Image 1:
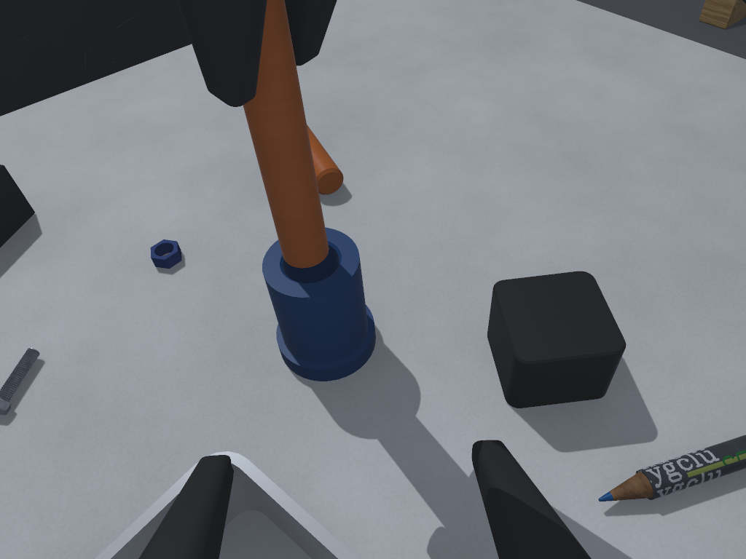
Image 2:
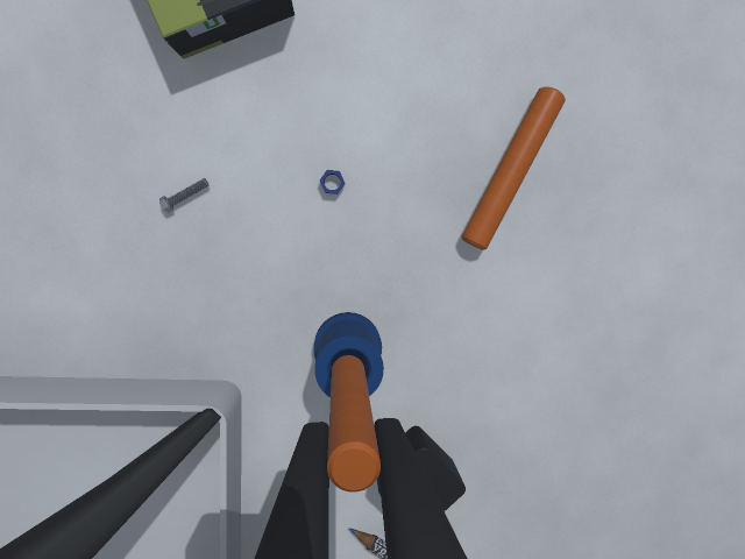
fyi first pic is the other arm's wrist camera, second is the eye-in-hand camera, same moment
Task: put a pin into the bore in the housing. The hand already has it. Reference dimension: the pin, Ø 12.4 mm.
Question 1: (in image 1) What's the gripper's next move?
It's lined up and straight, so guide it straight in.
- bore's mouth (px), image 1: [310, 260]
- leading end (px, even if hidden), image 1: [306, 254]
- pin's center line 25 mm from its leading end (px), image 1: [289, 179]
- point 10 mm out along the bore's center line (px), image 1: [304, 233]
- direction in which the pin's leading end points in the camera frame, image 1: [0.07, 0.67, 0.74]
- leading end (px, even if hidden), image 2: [348, 370]
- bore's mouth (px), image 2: [349, 369]
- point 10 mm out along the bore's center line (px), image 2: [350, 378]
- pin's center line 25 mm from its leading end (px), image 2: [349, 394]
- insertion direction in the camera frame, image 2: [-0.06, -0.13, 0.99]
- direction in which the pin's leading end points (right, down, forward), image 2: [-0.06, -0.13, 0.99]
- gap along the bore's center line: 2.4 mm
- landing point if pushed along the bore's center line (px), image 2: [348, 368]
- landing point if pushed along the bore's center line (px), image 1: [307, 260]
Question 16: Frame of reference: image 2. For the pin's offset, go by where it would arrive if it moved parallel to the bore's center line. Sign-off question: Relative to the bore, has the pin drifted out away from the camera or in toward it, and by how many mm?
In toward the camera, 0.6 mm
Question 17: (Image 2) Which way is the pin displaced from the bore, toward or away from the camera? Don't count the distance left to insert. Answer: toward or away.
toward
